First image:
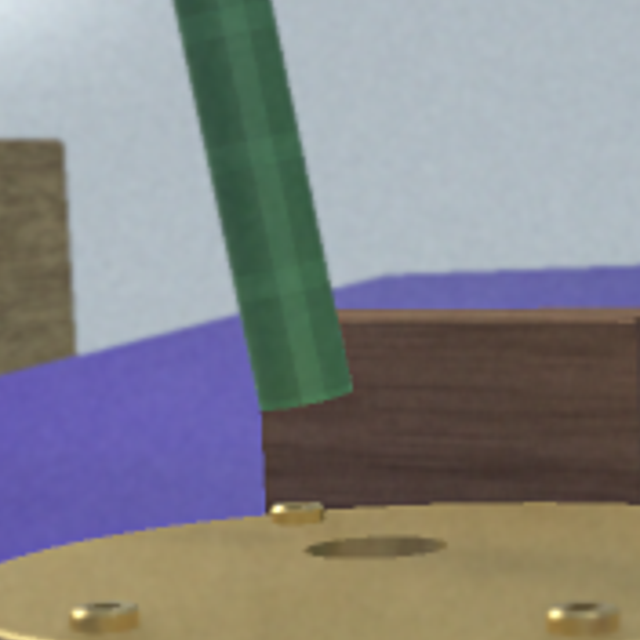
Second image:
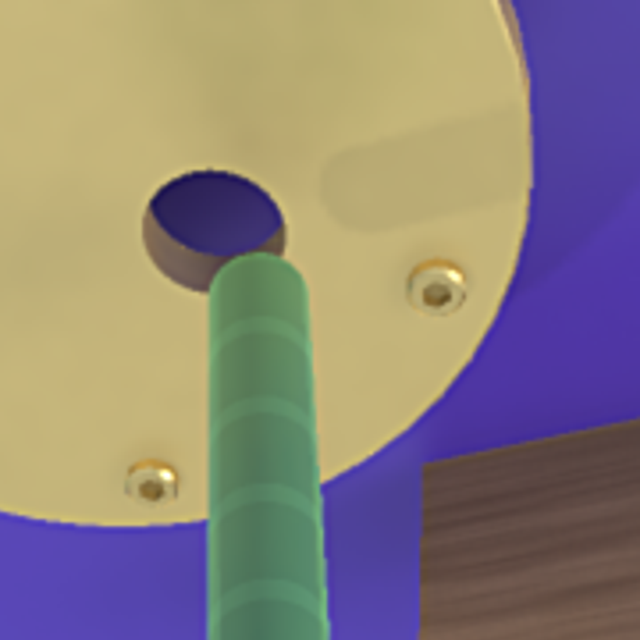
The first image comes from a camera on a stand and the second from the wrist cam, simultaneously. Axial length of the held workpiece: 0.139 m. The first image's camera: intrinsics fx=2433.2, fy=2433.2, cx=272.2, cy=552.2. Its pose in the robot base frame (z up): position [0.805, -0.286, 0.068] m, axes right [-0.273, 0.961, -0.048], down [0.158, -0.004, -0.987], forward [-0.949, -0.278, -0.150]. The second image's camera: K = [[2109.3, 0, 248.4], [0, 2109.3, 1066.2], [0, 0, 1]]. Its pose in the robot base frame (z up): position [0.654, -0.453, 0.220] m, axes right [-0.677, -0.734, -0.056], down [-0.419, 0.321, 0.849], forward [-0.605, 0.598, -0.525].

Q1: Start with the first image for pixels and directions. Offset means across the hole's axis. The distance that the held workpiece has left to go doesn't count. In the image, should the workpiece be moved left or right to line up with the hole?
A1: Right
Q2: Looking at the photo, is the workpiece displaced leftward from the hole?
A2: Yes
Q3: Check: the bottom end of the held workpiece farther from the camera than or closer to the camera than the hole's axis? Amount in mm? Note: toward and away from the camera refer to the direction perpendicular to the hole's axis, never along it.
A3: 2.3 mm farther
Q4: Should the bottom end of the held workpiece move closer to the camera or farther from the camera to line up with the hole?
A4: closer
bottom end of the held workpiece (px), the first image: [306, 399]
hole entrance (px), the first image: [375, 547]
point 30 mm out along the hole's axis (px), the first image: [363, 260]
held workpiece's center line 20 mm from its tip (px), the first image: [266, 211]
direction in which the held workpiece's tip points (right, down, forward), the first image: [0.21, 0.96, 0.17]
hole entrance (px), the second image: [214, 234]
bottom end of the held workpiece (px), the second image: [258, 300]
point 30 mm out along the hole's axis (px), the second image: [194, 432]
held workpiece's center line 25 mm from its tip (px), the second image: [262, 445]
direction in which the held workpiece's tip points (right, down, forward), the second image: [-0.01, -0.76, 0.65]
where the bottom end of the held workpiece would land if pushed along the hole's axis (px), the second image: [267, 199]
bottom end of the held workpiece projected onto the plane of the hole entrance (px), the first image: [313, 546]
